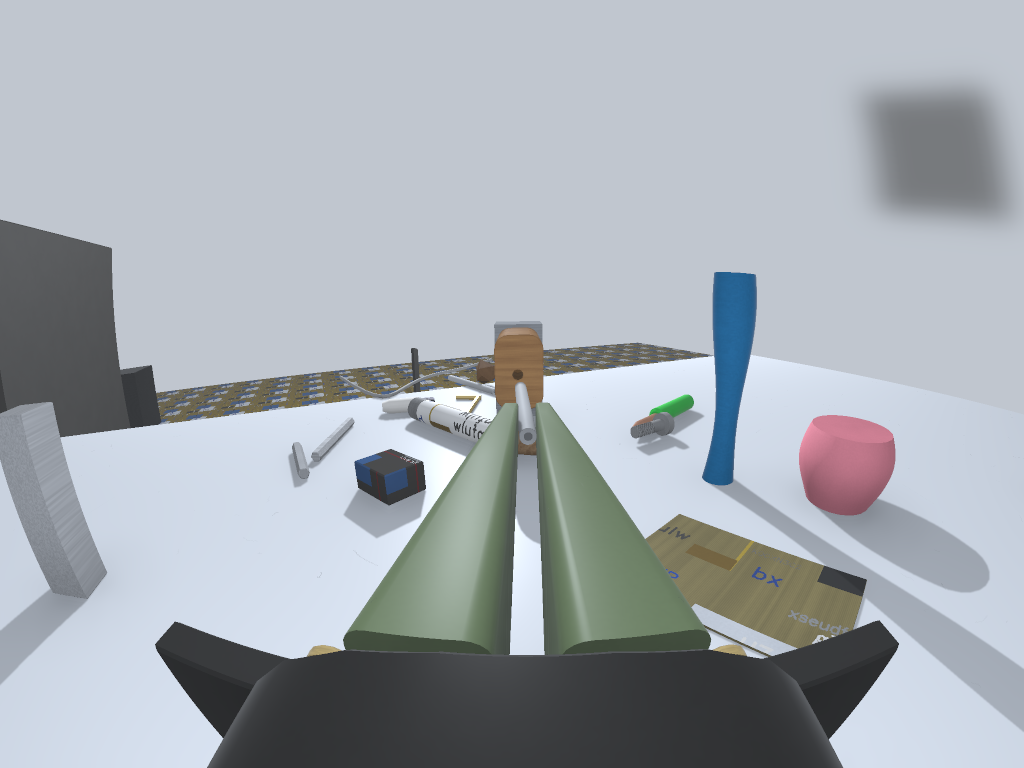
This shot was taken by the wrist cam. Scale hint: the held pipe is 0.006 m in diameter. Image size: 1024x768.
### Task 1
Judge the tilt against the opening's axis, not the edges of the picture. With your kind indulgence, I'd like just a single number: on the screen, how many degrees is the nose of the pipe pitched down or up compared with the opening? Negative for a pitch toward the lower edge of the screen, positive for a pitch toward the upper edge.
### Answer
-1.8°
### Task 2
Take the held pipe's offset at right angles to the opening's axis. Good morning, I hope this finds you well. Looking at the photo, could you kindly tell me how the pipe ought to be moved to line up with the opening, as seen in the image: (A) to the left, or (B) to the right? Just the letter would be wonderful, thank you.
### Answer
A
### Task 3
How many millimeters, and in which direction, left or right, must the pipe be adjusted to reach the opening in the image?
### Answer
1.4 mm, left
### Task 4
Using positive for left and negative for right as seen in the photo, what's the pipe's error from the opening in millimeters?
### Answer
-1.4 mm
